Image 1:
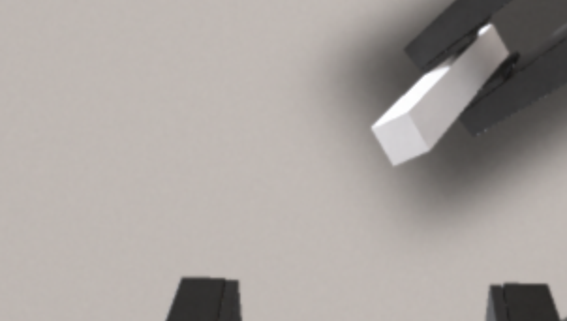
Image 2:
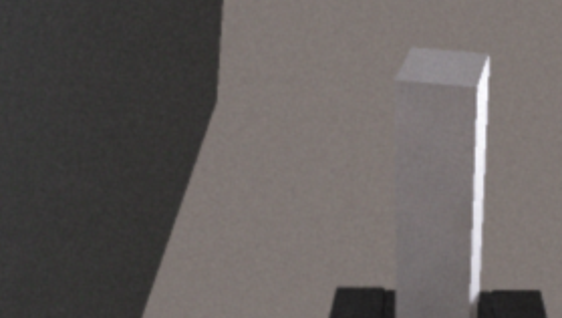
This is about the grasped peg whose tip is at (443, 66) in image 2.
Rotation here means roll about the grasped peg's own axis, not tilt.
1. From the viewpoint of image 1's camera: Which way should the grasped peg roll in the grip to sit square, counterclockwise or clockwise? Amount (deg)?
Counterclockwise, 10 deg
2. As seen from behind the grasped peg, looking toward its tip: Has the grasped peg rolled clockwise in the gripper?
No
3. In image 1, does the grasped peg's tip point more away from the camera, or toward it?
Toward
